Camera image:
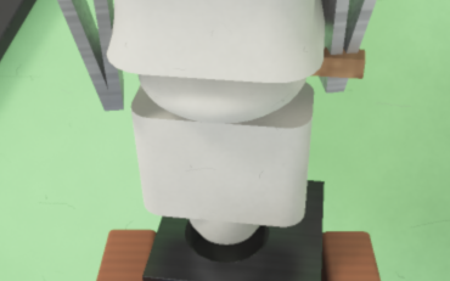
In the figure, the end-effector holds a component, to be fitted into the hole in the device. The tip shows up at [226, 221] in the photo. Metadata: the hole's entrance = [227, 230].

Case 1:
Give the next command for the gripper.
It's lined up and straight, so guide it straight in.
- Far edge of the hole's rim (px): [226, 204]
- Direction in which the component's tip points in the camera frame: [0.01, 0.79, 0.62]
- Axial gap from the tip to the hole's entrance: 2.3 mm
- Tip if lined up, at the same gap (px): [226, 221]
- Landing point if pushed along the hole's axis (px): [227, 230]
